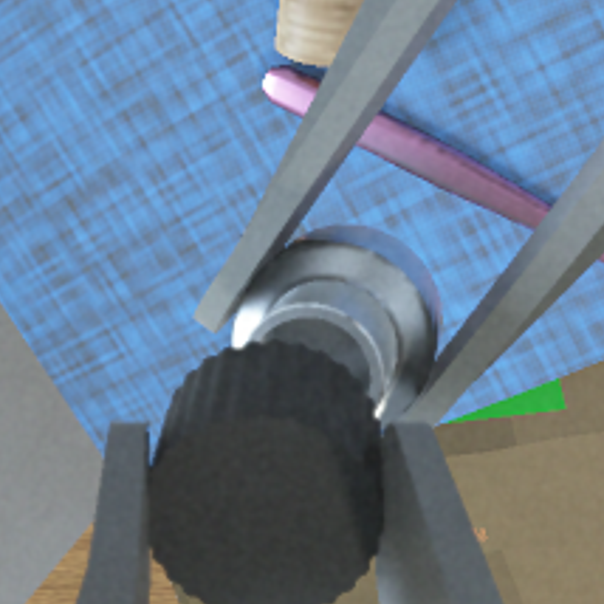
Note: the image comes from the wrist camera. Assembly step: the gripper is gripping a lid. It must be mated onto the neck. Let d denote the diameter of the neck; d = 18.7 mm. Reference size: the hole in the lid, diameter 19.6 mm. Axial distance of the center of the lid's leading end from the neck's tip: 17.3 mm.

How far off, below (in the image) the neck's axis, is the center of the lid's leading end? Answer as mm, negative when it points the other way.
3
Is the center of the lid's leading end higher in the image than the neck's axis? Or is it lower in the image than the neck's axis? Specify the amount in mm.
lower, 3 mm
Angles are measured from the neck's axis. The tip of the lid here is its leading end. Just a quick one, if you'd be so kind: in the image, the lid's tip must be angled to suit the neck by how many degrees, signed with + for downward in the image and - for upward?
+11°
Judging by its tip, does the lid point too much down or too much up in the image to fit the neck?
up
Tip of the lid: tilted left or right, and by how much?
Left by 7°
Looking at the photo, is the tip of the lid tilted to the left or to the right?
To the left.
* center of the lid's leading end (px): (272, 438)
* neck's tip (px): (309, 377)
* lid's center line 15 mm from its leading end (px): (263, 510)
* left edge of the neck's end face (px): (235, 373)
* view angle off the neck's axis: 18 deg
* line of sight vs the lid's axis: 29 deg
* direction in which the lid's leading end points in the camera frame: [0.10, -0.44, 0.89]
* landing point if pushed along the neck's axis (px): (299, 396)
